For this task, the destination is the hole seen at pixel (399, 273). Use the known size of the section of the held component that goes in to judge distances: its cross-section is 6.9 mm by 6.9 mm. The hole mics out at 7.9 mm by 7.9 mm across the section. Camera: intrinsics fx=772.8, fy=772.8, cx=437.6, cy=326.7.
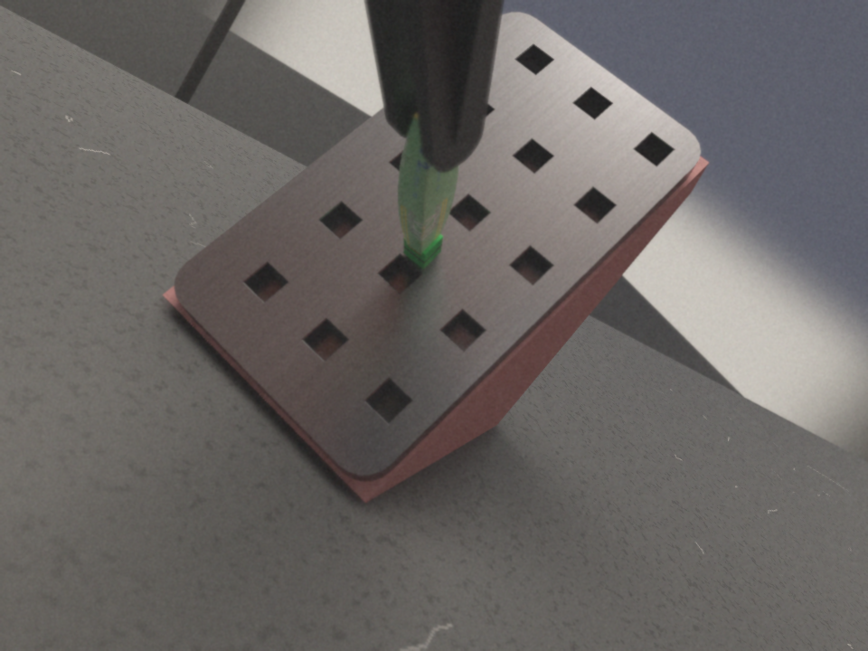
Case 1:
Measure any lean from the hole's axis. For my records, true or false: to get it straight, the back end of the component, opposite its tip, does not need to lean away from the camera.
False

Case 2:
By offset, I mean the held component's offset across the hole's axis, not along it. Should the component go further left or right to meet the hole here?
left

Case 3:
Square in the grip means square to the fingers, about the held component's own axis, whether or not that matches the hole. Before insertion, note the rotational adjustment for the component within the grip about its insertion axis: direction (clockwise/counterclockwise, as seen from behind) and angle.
Clockwise, 8.8°

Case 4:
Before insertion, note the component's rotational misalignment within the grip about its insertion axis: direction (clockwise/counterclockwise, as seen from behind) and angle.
Counterclockwise, 8.8°

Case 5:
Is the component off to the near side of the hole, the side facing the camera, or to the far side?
far

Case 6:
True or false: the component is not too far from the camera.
False

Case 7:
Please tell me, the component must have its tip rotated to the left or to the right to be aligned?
To the right.

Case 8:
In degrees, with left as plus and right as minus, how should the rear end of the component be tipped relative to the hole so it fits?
+1.6°
